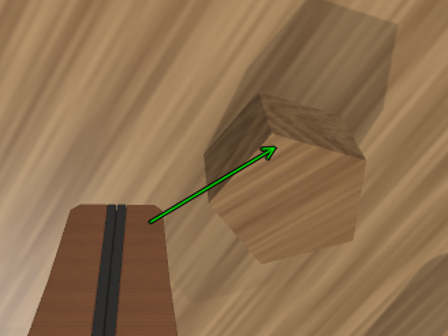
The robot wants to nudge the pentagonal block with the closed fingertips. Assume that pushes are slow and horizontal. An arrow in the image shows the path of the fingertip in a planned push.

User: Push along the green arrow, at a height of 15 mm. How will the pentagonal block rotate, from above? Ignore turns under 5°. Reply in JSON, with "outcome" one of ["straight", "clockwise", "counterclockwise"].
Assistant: {"outcome": "clockwise"}
